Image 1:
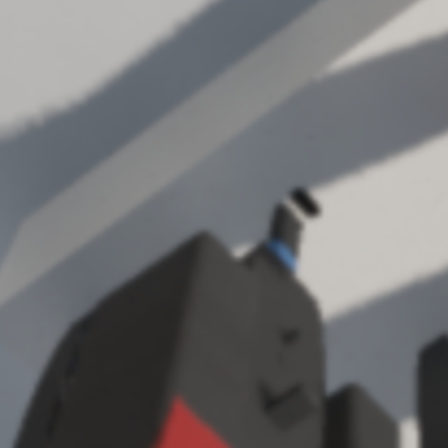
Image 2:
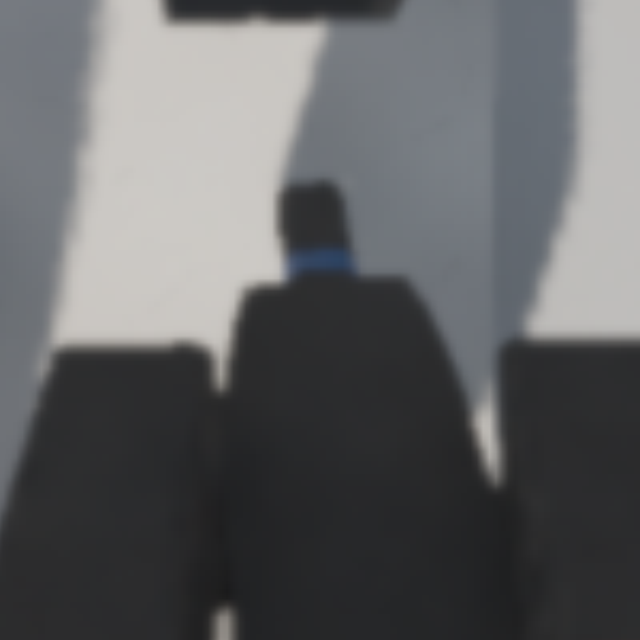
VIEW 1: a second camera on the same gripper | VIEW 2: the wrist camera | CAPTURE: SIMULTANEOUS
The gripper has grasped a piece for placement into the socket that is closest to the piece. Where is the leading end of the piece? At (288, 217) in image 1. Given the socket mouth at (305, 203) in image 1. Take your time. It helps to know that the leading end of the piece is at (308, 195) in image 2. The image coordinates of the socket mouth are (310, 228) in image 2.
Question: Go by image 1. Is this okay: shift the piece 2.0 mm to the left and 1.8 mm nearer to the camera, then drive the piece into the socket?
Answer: Not yet. That move goes the wrong way. Swing the piece's rear end 3 degrees to the right and 4 degrees further from the camera, pivoting on its tip. Move the piece 2.0 mm to the right and 1.8 mm nearer to the camera. Then guide it straight in.
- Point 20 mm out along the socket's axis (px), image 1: (301, 302)
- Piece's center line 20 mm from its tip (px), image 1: (272, 307)
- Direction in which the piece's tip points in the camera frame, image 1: [0.03, -0.32, 0.95]
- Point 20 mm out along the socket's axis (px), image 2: (305, 400)
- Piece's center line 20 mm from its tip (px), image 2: (332, 360)
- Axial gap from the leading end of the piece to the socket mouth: 0.3 mm
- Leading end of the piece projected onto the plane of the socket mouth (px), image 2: (308, 193)
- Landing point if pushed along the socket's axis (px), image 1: (288, 215)
